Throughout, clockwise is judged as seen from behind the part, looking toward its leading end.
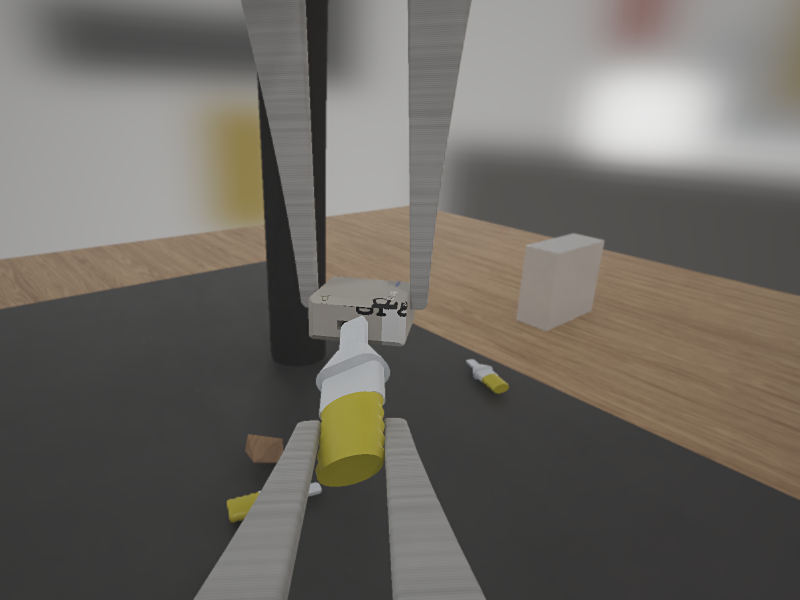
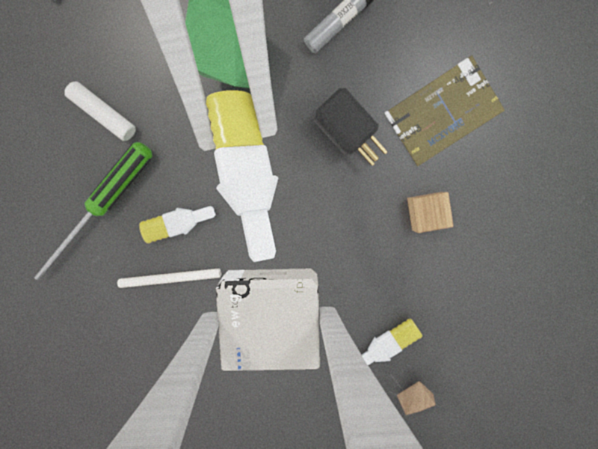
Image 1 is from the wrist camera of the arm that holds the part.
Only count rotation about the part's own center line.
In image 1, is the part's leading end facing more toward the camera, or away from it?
Away
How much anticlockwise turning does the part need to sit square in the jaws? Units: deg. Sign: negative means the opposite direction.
-26
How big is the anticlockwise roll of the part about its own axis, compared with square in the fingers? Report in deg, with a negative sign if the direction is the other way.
26
